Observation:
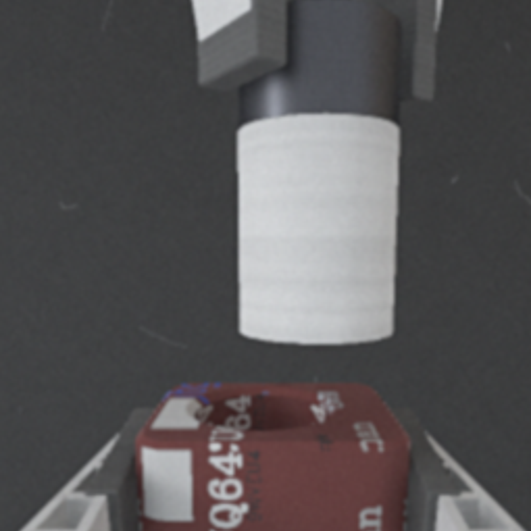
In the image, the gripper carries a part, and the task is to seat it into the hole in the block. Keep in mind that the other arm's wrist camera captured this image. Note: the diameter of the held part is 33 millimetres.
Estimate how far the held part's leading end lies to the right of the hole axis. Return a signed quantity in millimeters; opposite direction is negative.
12.8

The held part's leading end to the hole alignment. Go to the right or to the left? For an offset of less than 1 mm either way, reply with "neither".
Left

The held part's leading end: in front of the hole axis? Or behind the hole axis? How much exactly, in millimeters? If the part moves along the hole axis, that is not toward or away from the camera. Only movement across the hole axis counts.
16.4 mm in front

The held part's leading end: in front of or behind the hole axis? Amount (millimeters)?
16.4 mm in front

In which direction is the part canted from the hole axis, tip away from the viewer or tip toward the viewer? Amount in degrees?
0.0 degrees

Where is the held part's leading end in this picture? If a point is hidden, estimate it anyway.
(315, 331)

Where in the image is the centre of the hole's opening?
(261, 405)

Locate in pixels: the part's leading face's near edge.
(319, 344)

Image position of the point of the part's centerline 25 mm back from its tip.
(316, 215)

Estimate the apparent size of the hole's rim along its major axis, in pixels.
134

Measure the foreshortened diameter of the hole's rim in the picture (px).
39

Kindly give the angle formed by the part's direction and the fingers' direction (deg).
0.0

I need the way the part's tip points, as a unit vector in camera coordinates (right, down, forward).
[0.00, 0.99, 0.15]

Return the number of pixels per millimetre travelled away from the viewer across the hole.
1.2

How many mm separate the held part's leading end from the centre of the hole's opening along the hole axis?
22.0 mm

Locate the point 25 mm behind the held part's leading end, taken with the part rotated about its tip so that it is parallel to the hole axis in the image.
(316, 215)

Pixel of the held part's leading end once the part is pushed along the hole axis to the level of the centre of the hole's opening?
(314, 427)
